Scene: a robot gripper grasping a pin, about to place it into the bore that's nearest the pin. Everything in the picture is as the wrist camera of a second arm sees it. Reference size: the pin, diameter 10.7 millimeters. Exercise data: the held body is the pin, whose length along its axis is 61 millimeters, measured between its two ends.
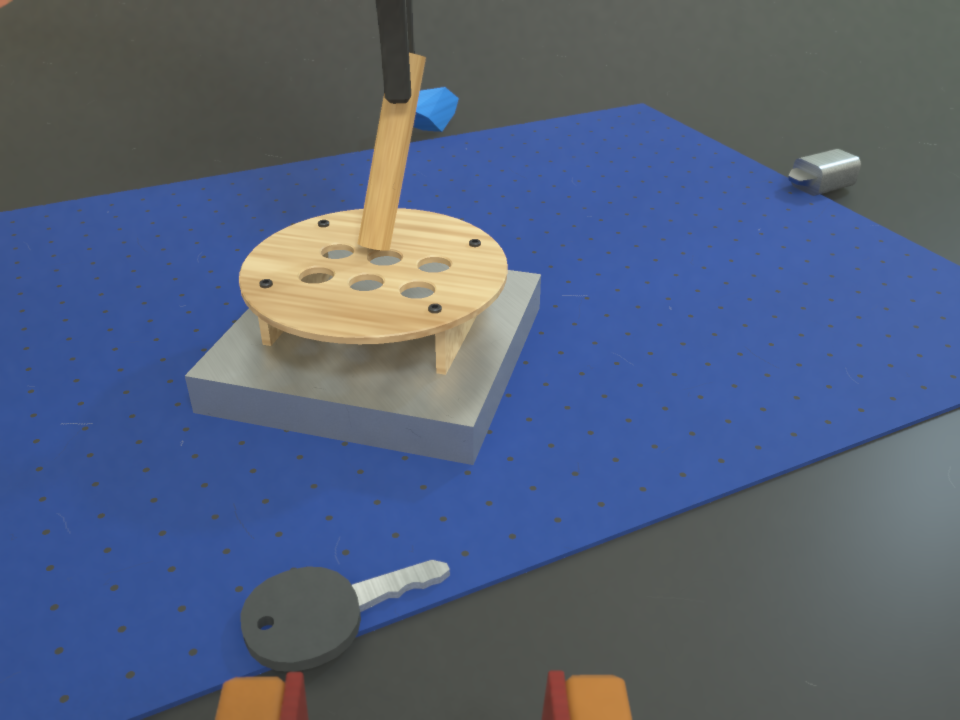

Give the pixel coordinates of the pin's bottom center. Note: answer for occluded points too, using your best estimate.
[373, 246]
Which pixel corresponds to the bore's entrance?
[385, 256]
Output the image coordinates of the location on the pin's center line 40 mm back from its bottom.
[396, 122]
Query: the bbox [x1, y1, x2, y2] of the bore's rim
[368, 249, 401, 264]
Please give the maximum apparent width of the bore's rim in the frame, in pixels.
34 px
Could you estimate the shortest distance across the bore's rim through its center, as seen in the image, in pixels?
16 px
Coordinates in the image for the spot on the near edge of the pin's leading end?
[375, 249]
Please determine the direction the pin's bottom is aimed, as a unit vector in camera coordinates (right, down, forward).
[-0.21, 0.94, 0.26]
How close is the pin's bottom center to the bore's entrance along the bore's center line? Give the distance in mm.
2.2 mm
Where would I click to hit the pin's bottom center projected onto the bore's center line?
[384, 251]
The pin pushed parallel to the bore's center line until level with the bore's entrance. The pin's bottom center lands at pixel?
[374, 252]
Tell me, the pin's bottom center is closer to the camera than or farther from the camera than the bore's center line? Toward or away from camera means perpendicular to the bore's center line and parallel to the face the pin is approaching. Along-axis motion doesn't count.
farther
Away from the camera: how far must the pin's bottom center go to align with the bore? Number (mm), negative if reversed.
-3.6
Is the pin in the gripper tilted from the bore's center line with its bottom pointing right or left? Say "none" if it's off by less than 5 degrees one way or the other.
left
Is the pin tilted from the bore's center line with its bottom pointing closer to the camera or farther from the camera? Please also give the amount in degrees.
closer, 18 degrees
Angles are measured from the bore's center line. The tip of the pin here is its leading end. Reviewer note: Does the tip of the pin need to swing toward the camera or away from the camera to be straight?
The tip needs to swing 18° away from the camera.
